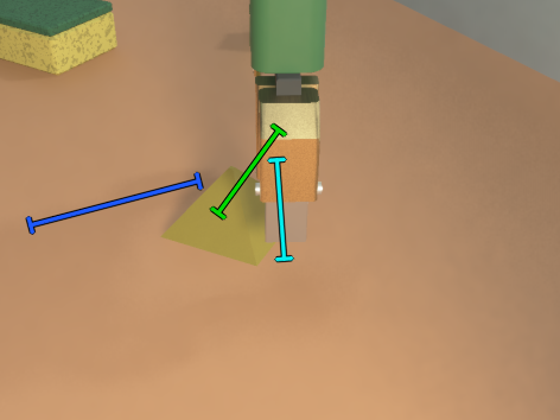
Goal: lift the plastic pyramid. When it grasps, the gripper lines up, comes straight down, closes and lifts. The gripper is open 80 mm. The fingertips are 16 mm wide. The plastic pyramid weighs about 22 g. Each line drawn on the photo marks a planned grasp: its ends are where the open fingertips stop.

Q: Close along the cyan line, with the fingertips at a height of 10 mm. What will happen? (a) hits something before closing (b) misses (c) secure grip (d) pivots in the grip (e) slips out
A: e
